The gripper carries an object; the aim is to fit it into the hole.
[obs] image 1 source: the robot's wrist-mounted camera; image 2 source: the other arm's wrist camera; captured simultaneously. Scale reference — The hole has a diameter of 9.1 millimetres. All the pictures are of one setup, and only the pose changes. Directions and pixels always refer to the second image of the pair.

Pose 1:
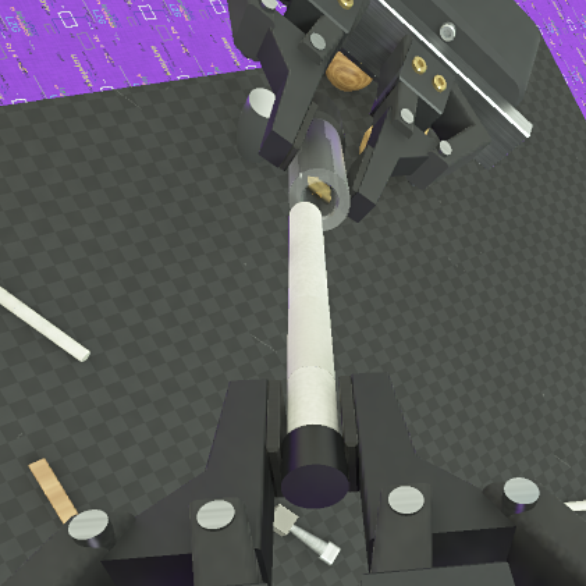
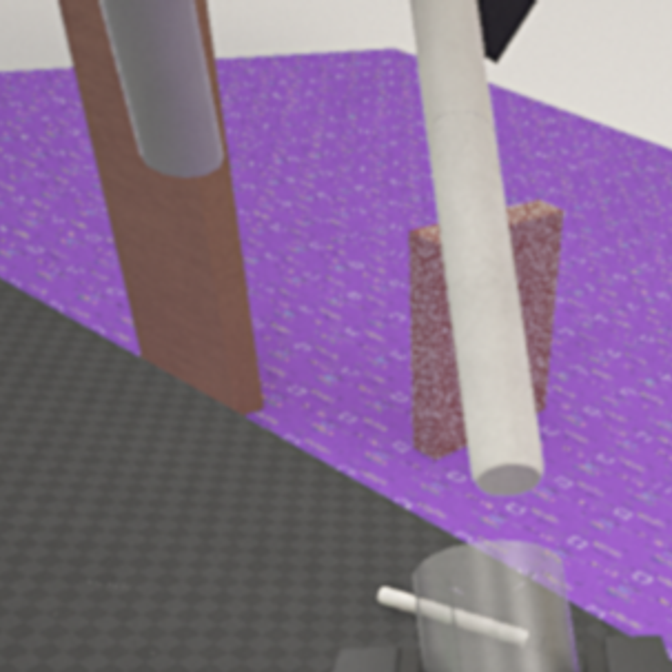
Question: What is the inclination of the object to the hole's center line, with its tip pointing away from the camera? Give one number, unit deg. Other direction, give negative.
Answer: 0
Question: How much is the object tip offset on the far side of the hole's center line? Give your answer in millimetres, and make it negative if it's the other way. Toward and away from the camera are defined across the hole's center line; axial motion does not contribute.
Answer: 2
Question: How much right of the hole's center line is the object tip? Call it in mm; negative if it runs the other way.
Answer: 4
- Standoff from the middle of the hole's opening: 12 mm

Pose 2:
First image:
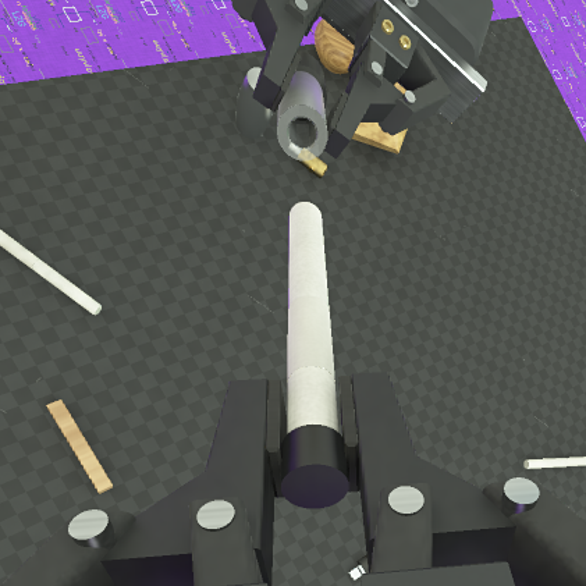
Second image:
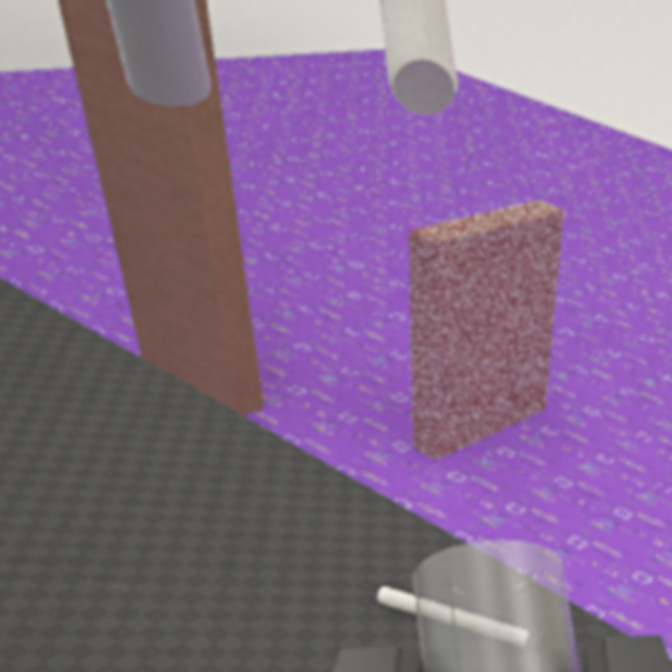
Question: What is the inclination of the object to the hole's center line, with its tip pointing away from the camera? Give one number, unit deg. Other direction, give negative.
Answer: 0
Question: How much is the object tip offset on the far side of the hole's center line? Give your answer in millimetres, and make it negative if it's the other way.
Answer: 0
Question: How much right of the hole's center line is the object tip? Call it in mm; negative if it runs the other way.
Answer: 0
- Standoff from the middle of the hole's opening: 63 mm

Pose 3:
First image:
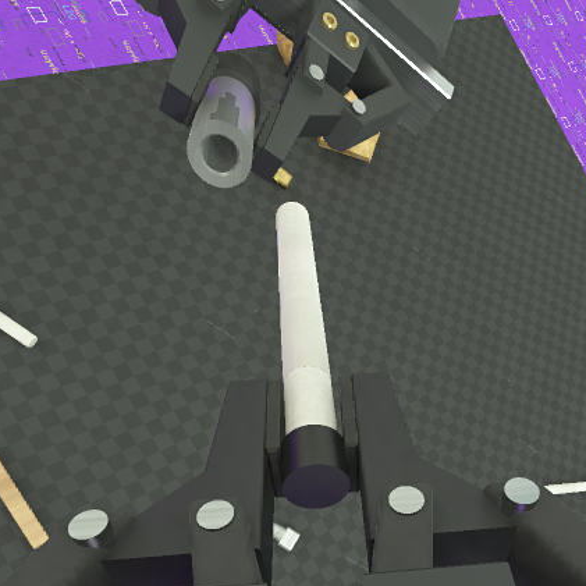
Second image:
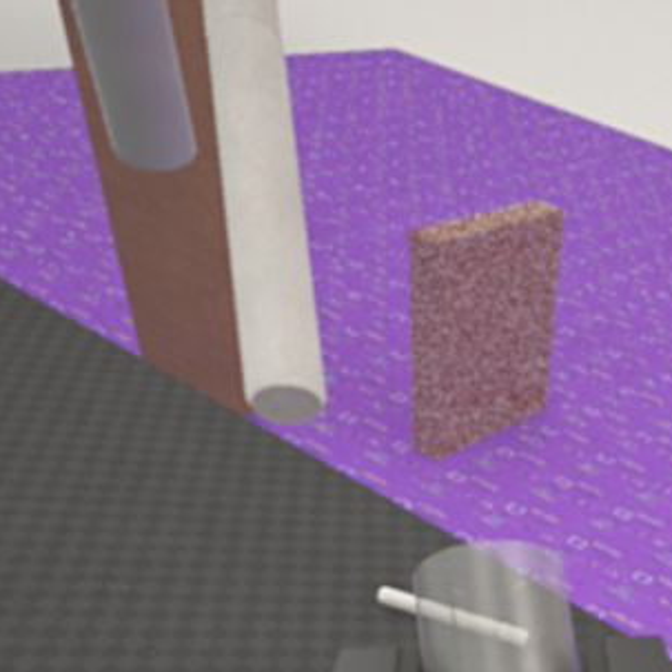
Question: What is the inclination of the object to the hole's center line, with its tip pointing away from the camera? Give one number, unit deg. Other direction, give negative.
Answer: 0
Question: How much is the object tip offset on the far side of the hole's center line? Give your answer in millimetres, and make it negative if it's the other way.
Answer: -1
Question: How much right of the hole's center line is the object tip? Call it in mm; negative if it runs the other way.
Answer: -19
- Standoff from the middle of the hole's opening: 20 mm

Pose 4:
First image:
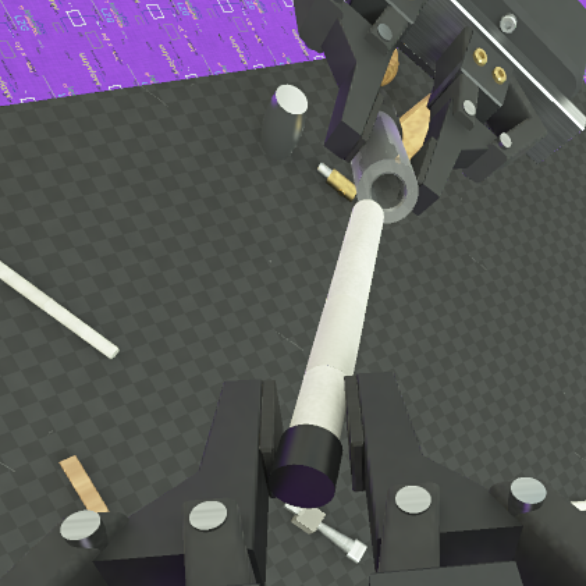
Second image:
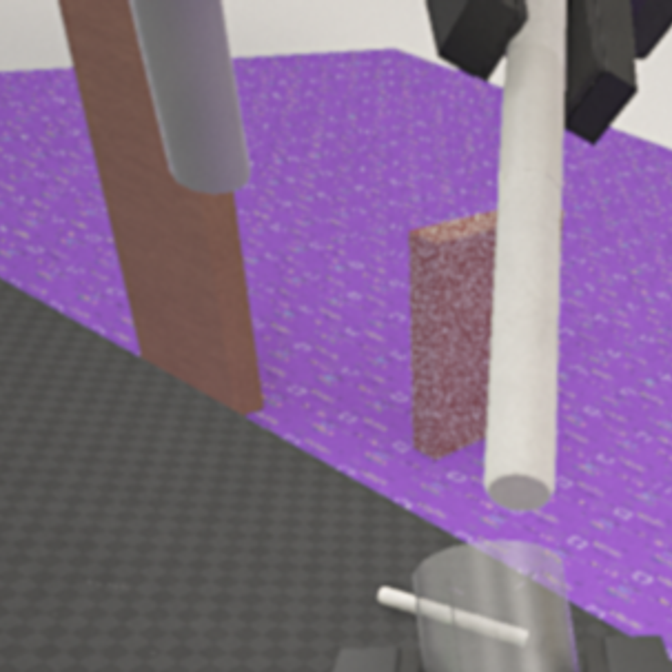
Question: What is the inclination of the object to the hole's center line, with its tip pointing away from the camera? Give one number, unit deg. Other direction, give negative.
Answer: -7
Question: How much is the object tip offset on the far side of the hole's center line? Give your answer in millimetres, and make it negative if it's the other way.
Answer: 4
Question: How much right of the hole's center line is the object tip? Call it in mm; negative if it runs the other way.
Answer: 5
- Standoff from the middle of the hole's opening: 11 mm

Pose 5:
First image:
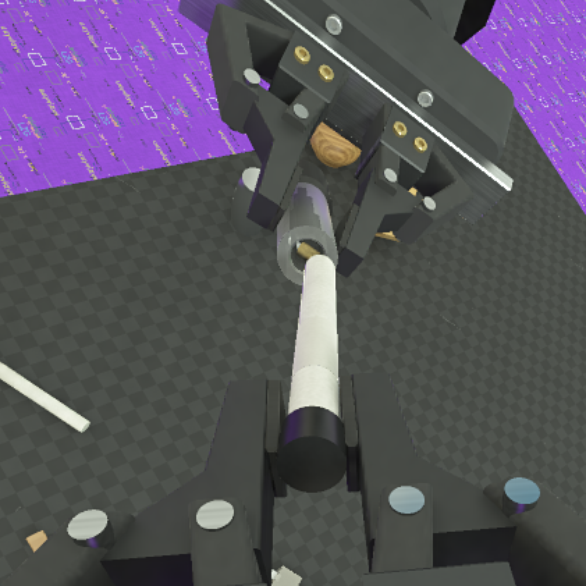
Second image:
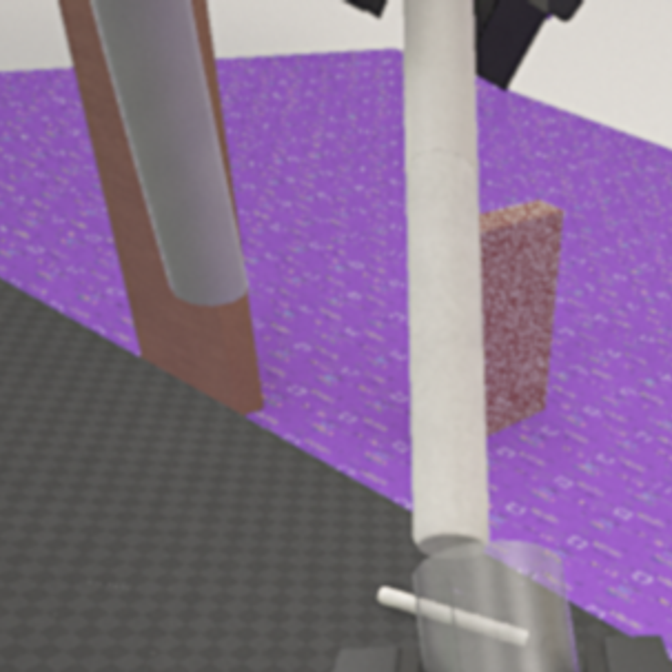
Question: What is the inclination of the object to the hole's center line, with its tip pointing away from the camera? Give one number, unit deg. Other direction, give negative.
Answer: 3
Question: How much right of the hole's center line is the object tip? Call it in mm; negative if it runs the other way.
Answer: -4
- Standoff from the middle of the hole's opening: 4 mm
